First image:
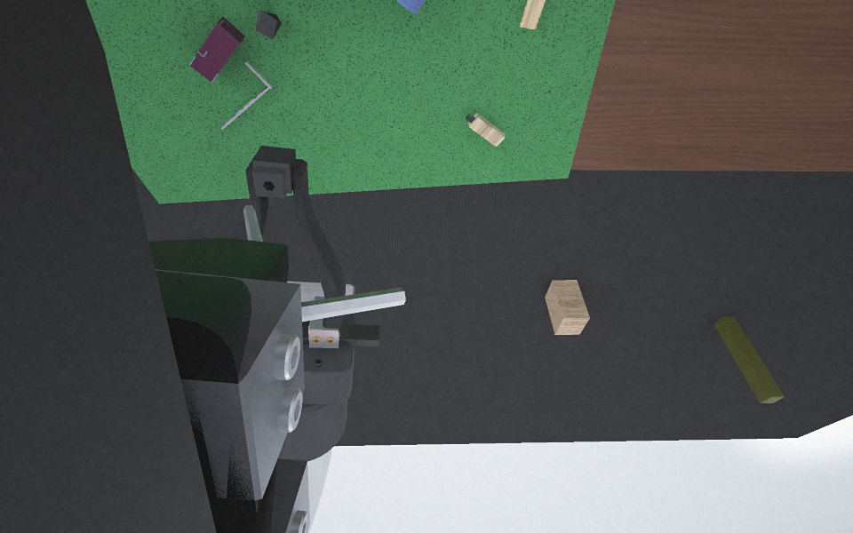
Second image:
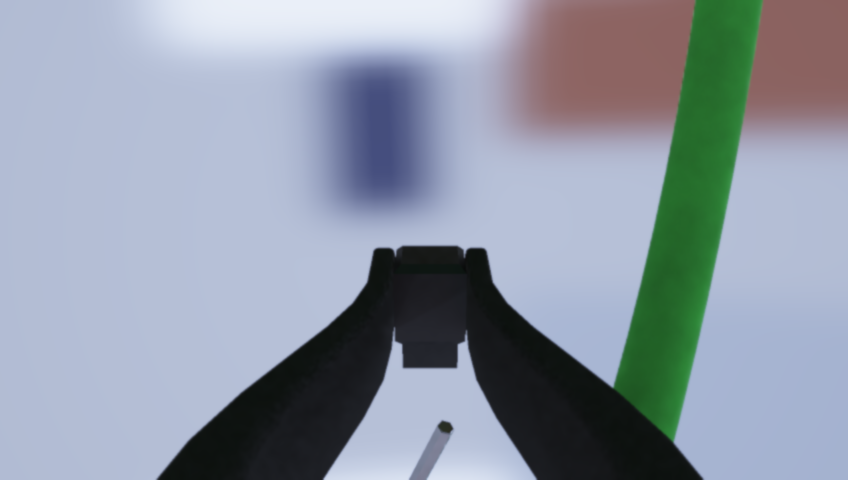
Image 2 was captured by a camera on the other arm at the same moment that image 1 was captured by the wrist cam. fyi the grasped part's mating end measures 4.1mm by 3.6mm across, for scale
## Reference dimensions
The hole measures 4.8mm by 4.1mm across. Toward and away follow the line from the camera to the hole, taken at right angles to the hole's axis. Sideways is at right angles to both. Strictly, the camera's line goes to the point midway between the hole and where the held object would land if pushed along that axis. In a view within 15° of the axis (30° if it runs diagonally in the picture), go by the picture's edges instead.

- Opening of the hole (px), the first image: (268, 186)
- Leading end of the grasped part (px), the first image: (249, 209)
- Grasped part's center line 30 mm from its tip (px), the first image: (254, 234)
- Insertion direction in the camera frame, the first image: [-0.08, -0.66, 0.75]
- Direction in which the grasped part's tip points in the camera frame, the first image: [-0.43, -0.40, 0.81]
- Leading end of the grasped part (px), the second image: (446, 426)
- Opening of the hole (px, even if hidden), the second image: (430, 356)
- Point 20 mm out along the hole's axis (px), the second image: (430, 434)
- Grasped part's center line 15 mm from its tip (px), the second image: (425, 465)
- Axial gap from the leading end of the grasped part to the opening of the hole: 17.2 mm
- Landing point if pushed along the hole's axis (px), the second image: (446, 359)
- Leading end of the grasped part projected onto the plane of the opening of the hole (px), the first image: (259, 187)
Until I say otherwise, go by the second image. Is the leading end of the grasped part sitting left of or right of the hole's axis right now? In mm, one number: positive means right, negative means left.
3.7
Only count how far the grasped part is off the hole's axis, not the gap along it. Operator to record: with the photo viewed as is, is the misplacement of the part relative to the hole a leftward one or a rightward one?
Rightward
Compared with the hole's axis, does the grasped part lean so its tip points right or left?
Right
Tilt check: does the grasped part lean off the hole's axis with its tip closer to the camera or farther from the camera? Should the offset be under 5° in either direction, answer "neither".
Closer
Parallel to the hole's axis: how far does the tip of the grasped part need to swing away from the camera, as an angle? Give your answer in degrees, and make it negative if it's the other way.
17
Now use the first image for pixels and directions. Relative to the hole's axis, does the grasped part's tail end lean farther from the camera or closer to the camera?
Closer
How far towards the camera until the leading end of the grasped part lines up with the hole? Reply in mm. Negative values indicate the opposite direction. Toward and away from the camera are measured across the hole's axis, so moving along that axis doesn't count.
2.5
